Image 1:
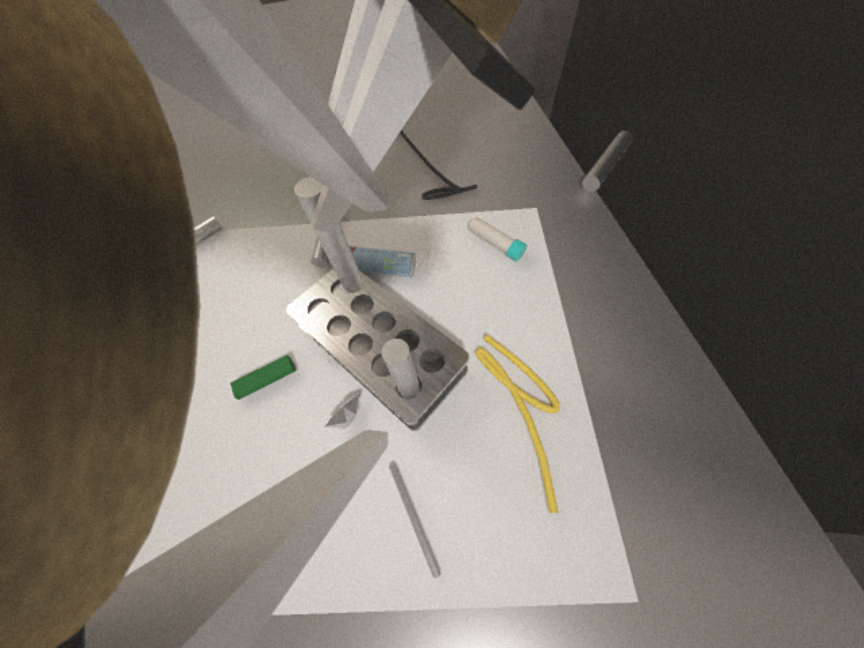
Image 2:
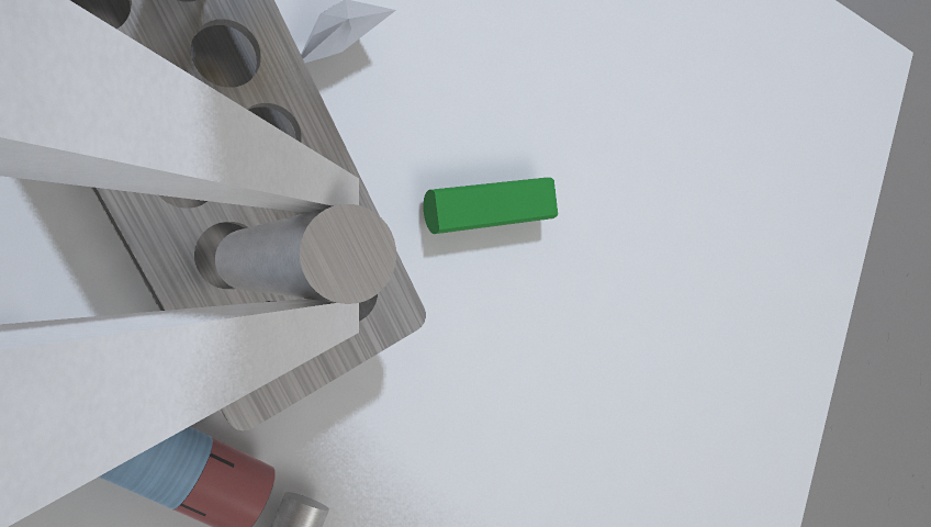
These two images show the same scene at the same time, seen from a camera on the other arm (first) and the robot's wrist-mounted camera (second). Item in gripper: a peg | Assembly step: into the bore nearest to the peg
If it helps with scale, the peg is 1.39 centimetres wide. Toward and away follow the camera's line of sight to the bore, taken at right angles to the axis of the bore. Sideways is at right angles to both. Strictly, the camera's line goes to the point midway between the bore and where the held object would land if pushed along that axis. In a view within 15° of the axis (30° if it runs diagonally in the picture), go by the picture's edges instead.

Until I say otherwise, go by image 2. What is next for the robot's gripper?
It's lined up and straight, so slide it straight in.
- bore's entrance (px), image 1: (362, 304)
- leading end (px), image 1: (353, 284)
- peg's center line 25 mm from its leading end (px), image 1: (342, 261)
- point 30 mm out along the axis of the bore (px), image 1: (351, 280)
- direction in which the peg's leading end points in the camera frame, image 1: [0.05, 0.46, 0.89]
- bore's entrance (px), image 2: (229, 255)
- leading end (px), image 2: (246, 259)
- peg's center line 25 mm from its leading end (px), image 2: (268, 258)
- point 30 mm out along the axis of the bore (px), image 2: (251, 254)
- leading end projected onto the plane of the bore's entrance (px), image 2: (229, 260)
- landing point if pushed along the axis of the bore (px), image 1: (361, 302)
